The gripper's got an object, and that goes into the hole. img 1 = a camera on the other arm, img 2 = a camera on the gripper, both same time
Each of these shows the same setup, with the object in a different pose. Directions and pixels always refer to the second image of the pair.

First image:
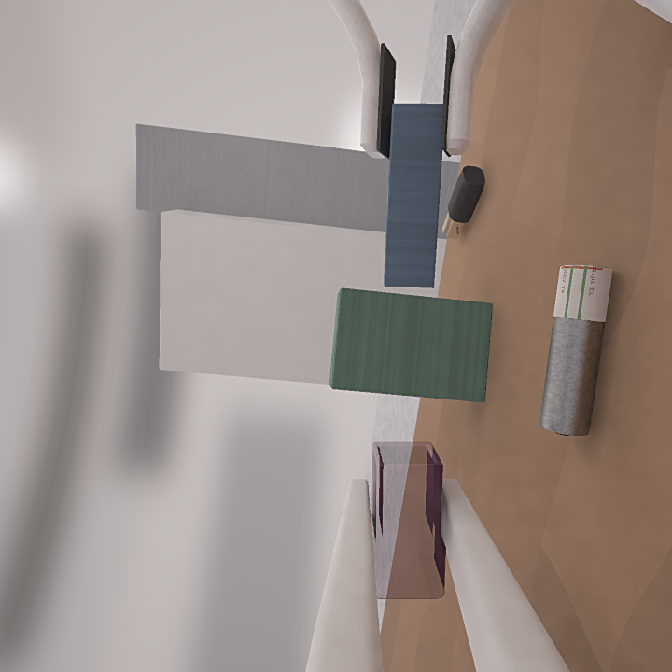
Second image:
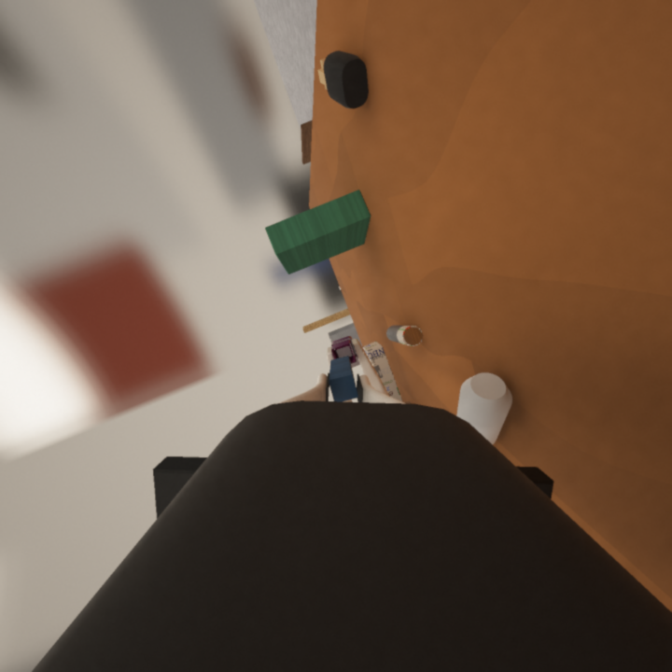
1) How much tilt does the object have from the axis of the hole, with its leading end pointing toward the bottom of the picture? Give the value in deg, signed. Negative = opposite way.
0
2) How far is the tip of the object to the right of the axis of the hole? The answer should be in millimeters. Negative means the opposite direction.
-1.0
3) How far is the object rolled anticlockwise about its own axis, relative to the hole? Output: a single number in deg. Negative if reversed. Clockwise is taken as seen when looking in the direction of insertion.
-4
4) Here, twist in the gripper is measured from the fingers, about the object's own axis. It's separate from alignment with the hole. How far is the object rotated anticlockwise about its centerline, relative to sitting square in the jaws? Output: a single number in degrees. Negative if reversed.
16
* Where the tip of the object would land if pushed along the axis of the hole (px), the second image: [342, 353]

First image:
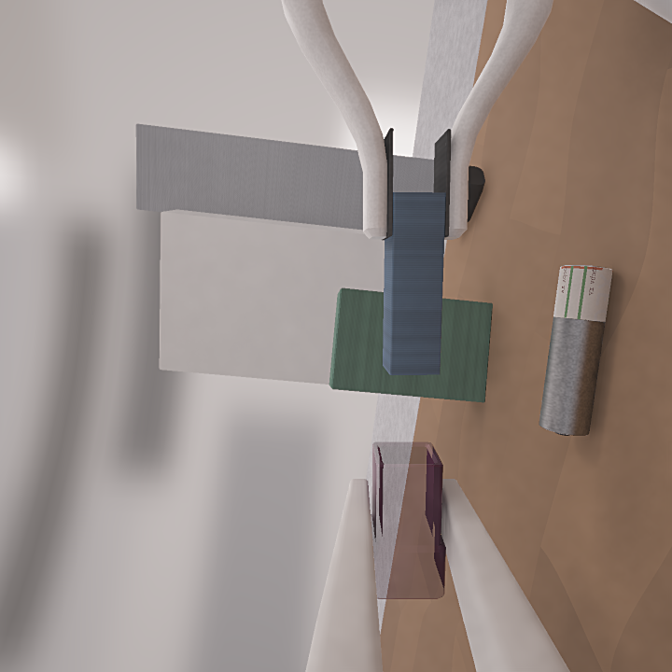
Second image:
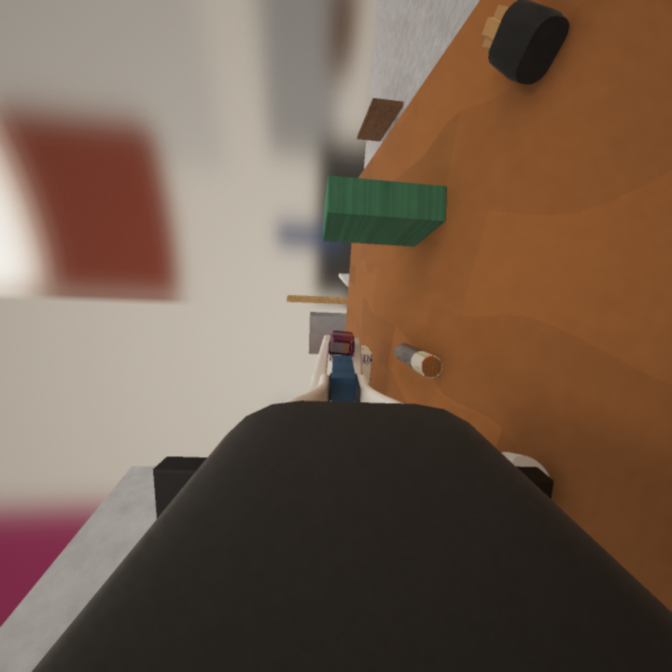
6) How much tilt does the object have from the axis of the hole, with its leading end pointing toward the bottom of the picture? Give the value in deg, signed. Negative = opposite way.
0
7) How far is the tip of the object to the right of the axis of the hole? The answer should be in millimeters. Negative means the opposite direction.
-0.1
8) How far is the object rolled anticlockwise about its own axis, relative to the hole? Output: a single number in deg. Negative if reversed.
4
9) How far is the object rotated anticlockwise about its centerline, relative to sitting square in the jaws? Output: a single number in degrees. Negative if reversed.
0
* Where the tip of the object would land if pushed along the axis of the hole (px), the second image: [341, 355]

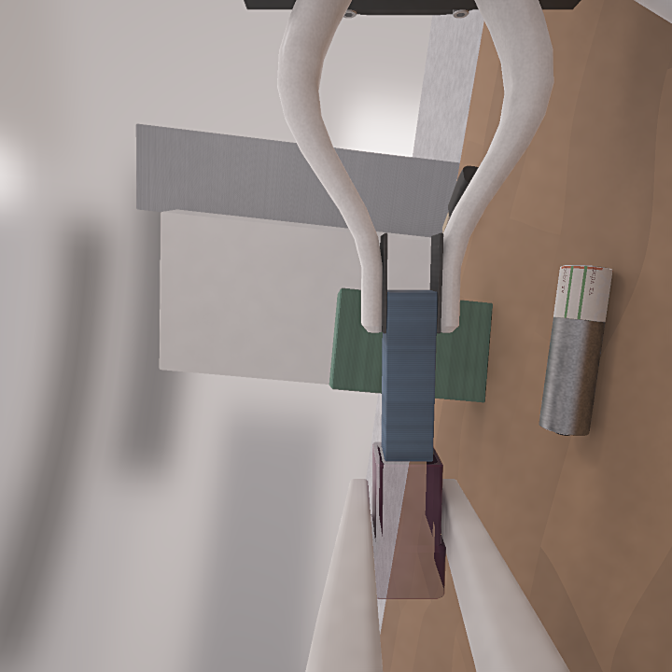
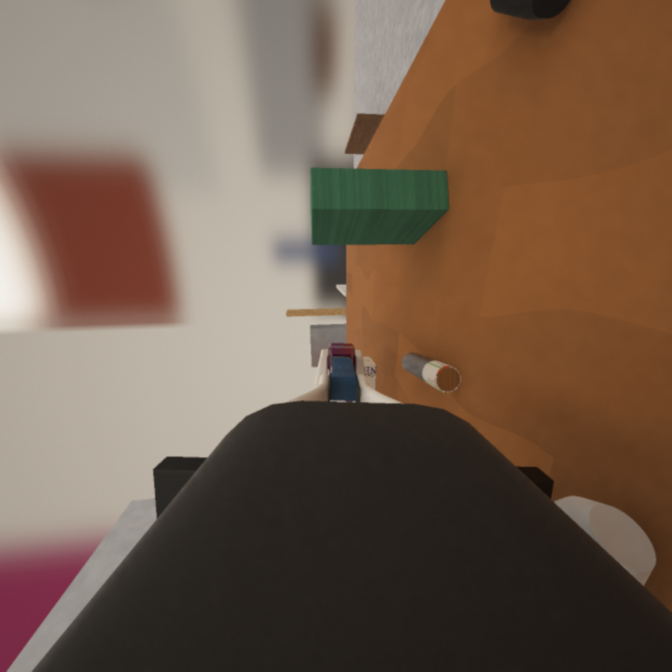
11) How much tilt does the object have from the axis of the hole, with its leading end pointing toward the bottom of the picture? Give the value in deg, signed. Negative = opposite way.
0
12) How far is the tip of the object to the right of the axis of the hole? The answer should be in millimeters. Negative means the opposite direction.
0.0
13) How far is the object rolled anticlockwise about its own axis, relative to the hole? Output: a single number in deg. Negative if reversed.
0
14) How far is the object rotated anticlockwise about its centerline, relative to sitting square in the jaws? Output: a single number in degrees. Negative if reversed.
0
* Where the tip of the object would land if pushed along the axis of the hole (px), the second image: [341, 366]

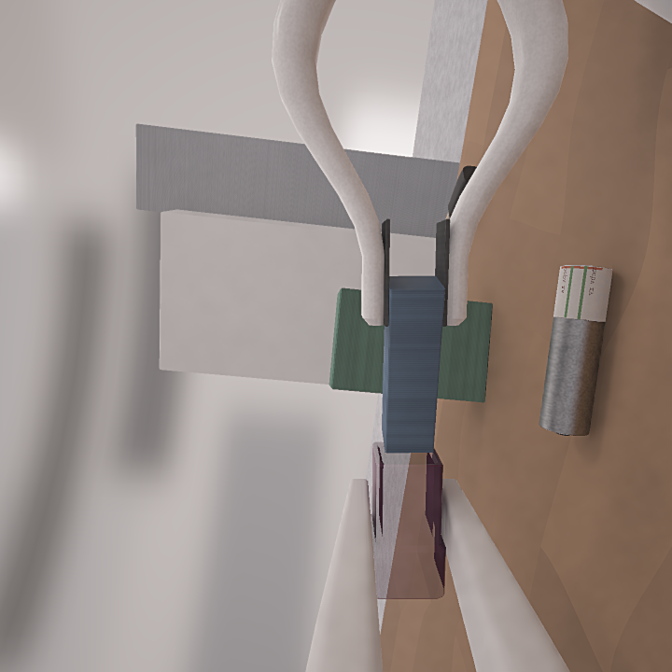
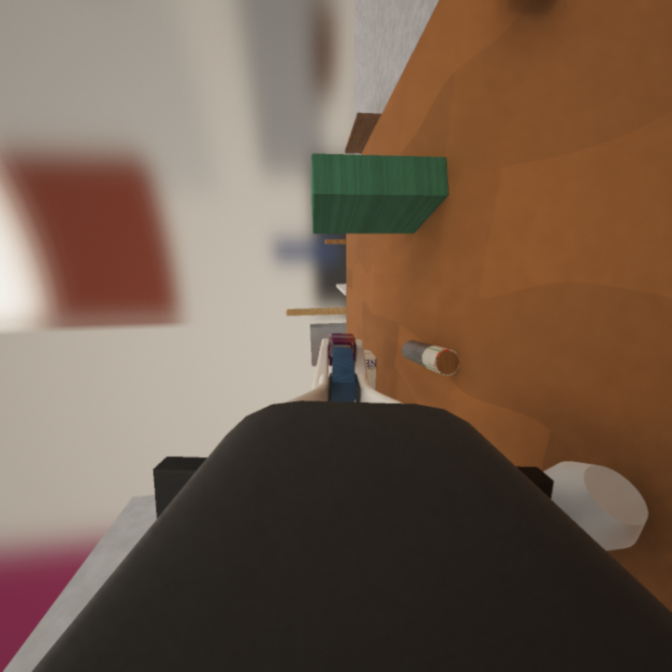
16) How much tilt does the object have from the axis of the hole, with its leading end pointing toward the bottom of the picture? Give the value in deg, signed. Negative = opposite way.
-13
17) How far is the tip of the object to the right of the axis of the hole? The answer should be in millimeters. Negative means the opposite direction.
0.1
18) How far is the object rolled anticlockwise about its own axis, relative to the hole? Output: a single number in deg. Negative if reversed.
0
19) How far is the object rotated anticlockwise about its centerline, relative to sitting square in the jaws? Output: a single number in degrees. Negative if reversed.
0
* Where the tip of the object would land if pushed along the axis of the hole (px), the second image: [342, 354]

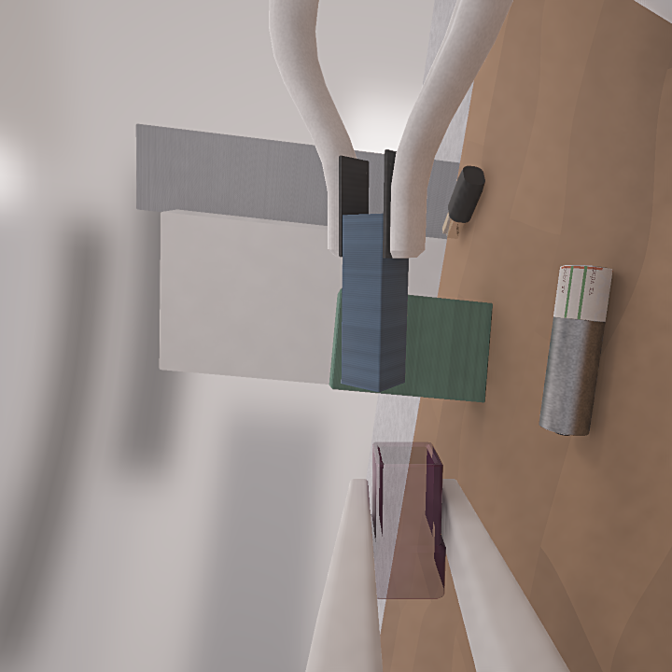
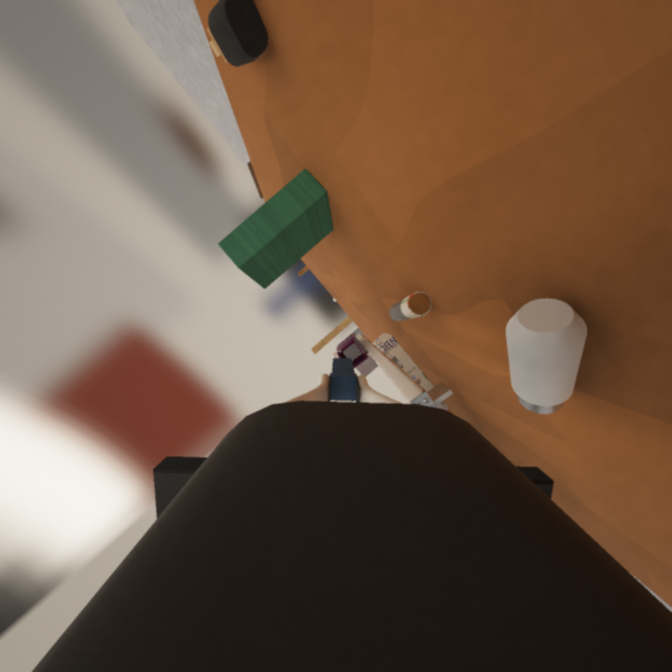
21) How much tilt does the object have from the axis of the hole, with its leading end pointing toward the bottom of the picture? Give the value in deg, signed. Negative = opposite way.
-1
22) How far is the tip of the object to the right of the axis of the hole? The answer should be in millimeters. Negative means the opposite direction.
-8.5
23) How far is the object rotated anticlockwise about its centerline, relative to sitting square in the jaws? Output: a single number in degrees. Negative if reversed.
0
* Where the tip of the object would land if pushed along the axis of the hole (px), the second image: [342, 361]
